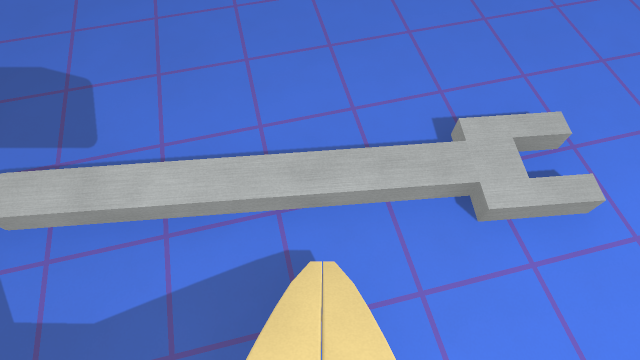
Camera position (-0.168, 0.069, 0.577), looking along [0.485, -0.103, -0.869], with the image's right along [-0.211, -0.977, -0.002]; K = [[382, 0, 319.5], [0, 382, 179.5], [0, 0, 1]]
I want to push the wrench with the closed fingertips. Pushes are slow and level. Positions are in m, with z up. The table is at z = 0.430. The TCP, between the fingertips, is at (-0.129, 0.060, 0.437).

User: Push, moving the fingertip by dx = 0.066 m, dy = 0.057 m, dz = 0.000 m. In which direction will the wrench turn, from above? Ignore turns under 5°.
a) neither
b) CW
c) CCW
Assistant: b

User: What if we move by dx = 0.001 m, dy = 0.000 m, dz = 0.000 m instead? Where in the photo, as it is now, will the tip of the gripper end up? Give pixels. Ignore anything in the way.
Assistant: (321, 271)

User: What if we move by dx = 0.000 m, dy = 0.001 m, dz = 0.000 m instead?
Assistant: (319, 274)

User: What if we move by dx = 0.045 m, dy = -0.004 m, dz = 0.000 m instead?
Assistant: (308, 170)

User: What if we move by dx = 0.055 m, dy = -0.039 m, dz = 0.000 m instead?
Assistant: (381, 137)

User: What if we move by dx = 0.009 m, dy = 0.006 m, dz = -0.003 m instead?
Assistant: (301, 257)
